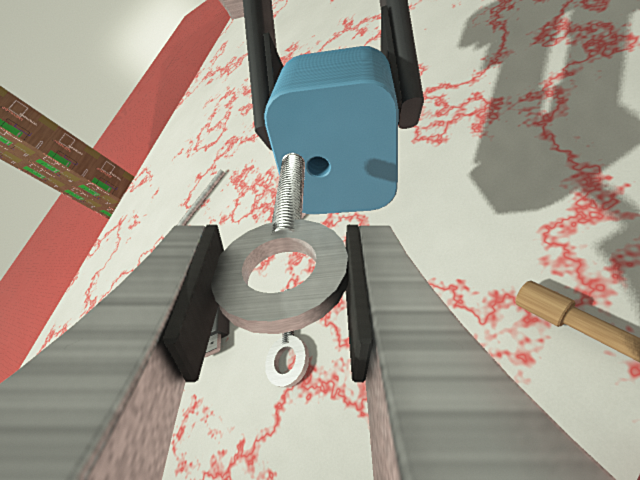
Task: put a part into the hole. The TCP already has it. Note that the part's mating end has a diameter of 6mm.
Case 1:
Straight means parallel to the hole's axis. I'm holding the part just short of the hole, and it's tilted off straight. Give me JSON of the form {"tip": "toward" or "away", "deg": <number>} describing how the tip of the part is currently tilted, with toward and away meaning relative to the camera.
{"tip": "away", "deg": 4}
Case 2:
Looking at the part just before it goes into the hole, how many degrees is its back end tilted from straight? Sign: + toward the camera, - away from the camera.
+4°
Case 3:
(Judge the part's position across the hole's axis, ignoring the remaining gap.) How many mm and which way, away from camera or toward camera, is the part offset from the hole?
5.5 mm toward the camera.
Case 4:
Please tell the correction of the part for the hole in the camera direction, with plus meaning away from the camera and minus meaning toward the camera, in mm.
+5.5 mm
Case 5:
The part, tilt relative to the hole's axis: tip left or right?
Left
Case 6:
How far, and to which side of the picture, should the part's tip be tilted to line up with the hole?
4° to the right
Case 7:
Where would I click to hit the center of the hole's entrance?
[318, 167]
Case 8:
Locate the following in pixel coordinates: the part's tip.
[293, 163]
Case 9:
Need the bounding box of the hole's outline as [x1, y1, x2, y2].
[307, 157, 329, 176]
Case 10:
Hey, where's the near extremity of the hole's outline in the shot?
[320, 157]
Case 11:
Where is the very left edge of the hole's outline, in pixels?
[307, 164]
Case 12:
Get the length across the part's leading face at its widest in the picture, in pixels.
23
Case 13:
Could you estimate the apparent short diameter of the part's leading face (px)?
20
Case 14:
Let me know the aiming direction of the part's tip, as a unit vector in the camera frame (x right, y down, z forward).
[0.00, -0.67, 0.74]
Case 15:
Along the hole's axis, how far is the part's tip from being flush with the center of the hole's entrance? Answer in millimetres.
8.9 mm
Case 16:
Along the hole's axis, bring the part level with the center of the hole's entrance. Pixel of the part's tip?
[297, 145]
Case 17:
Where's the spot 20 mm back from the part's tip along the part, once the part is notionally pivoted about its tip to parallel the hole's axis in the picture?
[281, 214]
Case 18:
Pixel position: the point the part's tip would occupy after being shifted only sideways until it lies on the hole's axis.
[315, 185]
